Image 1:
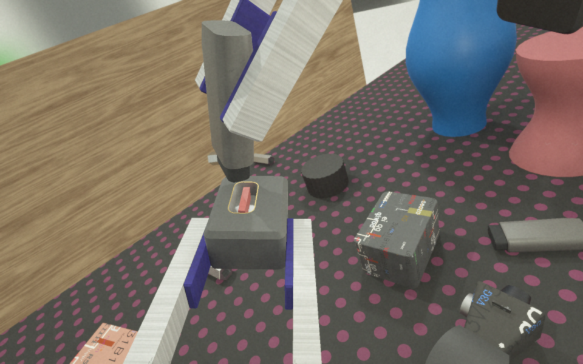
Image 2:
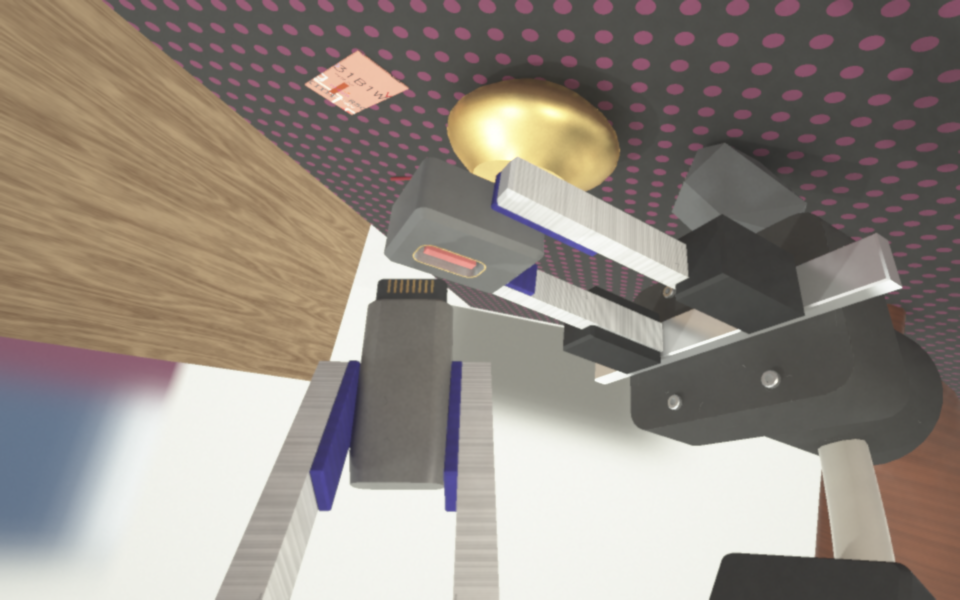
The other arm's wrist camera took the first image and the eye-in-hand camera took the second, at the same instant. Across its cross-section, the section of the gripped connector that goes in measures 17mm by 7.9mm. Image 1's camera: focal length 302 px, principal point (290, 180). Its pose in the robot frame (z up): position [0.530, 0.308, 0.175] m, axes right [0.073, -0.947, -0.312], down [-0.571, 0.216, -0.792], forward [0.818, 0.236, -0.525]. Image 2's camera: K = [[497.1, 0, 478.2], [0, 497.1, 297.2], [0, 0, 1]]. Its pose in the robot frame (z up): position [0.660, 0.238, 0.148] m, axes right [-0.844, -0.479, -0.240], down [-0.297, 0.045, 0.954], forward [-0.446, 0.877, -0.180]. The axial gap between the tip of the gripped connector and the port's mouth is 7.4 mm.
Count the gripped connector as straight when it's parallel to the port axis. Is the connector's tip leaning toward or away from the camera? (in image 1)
It's leaning away from the camera.
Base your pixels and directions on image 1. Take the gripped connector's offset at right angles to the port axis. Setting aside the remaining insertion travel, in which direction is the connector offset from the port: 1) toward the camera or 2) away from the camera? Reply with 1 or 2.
2
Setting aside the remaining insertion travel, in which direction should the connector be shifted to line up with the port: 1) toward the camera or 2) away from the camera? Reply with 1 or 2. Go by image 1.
1
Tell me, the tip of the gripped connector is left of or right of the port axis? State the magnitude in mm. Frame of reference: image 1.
2.7 mm left
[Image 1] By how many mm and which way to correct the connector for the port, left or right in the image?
2.7 mm right
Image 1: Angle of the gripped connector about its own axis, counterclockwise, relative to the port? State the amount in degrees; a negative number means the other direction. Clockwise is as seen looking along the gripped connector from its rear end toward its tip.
28
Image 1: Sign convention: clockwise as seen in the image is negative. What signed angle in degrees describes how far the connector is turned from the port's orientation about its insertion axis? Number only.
28
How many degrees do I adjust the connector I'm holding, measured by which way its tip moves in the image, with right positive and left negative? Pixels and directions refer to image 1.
3°
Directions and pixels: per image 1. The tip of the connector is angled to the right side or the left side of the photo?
It is angled to the left side.
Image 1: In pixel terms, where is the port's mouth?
(243, 196)
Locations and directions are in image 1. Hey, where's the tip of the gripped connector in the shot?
(233, 168)
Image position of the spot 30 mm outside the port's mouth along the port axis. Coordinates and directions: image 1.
(235, 117)
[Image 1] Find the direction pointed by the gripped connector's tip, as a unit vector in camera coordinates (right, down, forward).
[-0.07, 0.79, 0.61]
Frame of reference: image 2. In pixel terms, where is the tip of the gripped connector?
(413, 286)
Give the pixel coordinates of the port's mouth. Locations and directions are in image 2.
(449, 261)
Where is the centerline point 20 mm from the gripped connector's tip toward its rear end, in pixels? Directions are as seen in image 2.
(407, 362)
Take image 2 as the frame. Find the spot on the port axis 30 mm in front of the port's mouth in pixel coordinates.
(435, 376)
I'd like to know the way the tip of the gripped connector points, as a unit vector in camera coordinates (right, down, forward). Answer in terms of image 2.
[0.00, -0.88, 0.48]
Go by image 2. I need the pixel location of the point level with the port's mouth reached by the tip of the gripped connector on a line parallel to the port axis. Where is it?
(417, 260)
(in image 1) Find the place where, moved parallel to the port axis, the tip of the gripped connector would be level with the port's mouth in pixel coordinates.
(235, 184)
